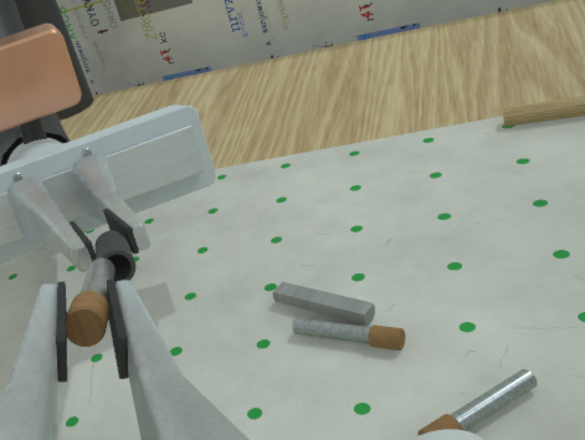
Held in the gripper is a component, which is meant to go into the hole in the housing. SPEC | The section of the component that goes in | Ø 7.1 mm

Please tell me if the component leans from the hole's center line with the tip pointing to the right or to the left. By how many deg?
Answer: right, 7 degrees
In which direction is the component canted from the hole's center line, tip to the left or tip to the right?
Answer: right
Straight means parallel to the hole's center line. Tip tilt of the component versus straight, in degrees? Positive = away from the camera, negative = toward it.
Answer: +2°
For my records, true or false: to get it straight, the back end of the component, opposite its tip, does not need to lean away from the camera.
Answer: False
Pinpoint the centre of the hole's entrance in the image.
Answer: [117, 267]
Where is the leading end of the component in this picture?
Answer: [102, 270]
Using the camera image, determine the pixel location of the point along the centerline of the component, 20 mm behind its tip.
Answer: [95, 291]
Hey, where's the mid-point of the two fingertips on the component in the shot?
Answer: [86, 297]
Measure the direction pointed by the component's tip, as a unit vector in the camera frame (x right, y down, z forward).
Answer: [0.07, -0.23, 0.97]
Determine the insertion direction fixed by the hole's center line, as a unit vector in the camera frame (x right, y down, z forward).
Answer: [-0.06, -0.23, 0.97]
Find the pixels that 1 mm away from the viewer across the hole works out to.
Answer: 3.5
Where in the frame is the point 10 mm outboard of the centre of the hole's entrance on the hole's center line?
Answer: [119, 278]
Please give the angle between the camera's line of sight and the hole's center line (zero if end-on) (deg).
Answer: 16 degrees
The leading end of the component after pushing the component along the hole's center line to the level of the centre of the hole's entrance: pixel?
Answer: [102, 269]
